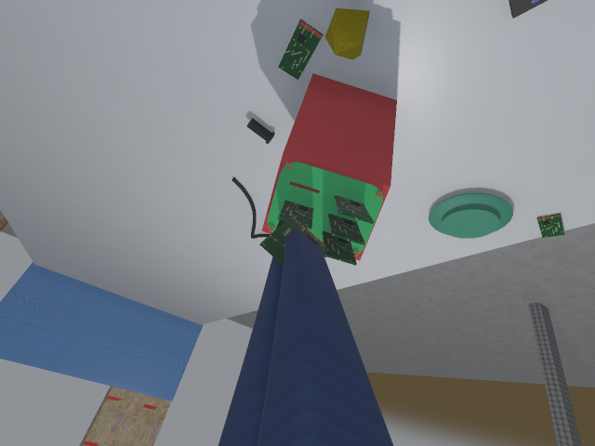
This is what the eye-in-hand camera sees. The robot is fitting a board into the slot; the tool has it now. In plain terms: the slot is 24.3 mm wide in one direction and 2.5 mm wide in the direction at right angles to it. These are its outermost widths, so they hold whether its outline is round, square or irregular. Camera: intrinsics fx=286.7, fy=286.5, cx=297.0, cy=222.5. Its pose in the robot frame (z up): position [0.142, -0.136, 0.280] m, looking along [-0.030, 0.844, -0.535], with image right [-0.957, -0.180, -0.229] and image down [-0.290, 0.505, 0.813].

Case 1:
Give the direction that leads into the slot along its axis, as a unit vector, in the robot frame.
[0.00, 0.62, -0.78]
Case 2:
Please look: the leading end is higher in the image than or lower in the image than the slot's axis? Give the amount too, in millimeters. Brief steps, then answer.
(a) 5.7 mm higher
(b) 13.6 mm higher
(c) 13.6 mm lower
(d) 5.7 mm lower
Leading end at (308, 231), slot at (304, 187)
Gap along the axis ≈ 84.6 mm
Pushed straight in, it lands at (311, 194)
Its miss has a component of 7.1 px down in the image
Scale that way ≈ 1.24 px/mm
Offset = 7.1 / 1.24 = 5.7 mm
So: d
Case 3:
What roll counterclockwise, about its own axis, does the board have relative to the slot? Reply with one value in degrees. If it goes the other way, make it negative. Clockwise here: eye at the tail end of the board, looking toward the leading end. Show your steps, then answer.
Across its leading end, its midline runs from (291, 216) to (325, 246)
Matched to the slot, that would run from (287, 224) to (330, 239)
So it's rolled about 22° clockwise
So: -22
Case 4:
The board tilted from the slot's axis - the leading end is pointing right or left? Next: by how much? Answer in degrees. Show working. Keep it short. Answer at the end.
Leading end at (308, 231)
10 mm back along its center line: (305, 236)
If it were straight, that would be at (307, 239)
The difference has a component of 2.7 px left
At about 2.07 px/mm, that's 2.7 / 2.07 = 1.3 mm
Its tail end leans asin(1.3 / 10) = 7° that way, so its leading end points right
So: 7 degrees right
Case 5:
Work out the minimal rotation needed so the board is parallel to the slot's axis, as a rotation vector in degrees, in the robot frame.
[-4, -7, -6]
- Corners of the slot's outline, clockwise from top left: (290, 181), (319, 190), (318, 193), (289, 184)
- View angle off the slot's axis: 12 degrees
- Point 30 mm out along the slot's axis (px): (302, 196)
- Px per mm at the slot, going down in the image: 1.2
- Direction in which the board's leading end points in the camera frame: [0.20, -0.21, 0.96]
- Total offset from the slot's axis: 8.1 mm
